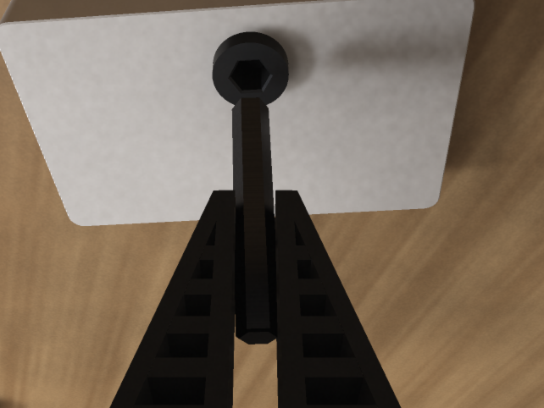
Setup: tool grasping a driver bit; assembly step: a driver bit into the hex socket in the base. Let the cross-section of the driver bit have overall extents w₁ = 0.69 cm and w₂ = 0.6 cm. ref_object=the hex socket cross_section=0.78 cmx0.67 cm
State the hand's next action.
Swing the driver bit's tail end 13 degrees towards the camera, pivoting on its tip. Twist it 4 degrees counterclockwise, as seen from its tail end. Move the driver bit 1 mm towards the camera. Then slide it straight in.
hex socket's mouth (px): (250, 76)
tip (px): (250, 106)
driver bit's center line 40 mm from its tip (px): (257, 303)
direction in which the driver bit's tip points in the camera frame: [-0.03, -0.86, 0.51]
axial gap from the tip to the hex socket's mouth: 9 mm
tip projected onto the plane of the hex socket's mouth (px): (250, 80)
